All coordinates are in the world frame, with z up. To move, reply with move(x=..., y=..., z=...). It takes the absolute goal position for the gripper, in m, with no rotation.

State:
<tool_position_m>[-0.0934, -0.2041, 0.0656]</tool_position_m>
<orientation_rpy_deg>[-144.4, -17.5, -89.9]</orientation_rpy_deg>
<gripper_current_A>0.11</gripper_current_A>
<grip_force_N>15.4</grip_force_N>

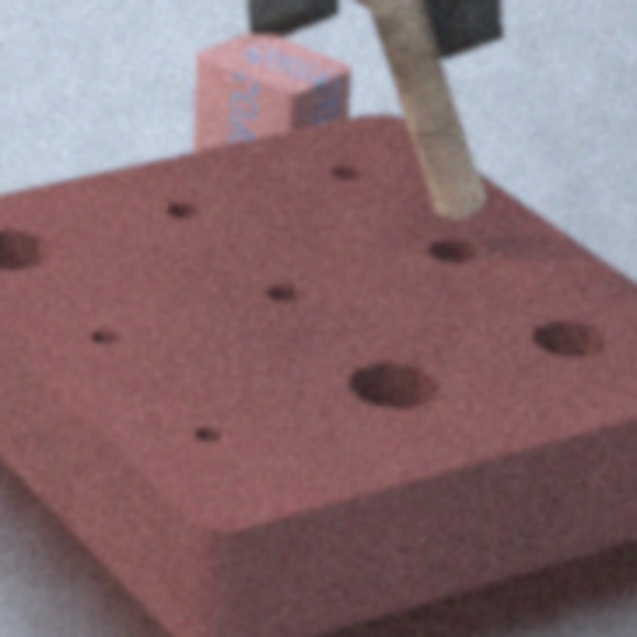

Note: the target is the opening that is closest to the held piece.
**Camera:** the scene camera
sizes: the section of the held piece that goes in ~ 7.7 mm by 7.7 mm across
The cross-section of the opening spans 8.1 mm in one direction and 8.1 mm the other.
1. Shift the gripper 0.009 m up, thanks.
move(x=-0.0934, y=-0.2041, z=0.0746)
